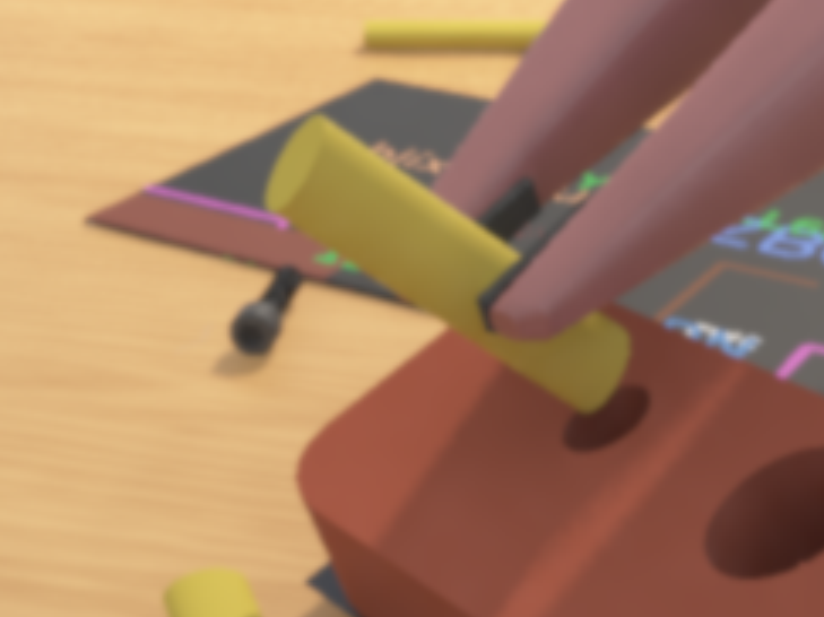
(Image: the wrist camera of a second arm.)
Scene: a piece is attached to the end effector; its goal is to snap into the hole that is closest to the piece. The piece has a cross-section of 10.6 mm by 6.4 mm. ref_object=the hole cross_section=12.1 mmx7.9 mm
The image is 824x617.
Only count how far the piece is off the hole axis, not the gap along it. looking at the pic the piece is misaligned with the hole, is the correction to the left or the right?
to the left
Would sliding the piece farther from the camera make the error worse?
Yes
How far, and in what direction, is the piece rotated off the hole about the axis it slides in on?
7 degrees counterclockwise
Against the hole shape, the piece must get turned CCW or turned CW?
CW
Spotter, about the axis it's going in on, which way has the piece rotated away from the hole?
Counterclockwise
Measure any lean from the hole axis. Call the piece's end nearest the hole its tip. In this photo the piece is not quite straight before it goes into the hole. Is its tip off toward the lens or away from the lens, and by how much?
Away from the lens, 8°
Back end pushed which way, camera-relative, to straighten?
Away from the camera.
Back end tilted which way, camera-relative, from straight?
Toward the camera.
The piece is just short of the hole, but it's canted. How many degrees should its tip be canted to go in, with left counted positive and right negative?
+30°
